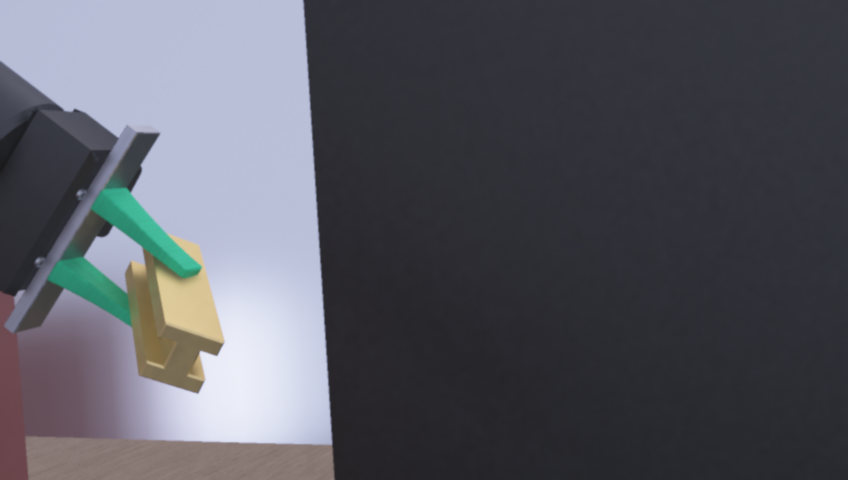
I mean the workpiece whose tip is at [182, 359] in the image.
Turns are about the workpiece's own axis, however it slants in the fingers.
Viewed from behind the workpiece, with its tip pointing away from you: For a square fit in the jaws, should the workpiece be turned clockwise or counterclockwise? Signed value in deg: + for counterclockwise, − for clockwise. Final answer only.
6

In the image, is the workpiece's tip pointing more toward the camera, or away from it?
toward

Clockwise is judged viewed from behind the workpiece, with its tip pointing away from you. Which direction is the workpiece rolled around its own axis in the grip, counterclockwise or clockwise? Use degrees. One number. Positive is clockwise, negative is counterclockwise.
6

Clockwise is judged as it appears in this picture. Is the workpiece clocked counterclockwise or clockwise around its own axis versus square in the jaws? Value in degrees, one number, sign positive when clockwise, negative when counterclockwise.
-6
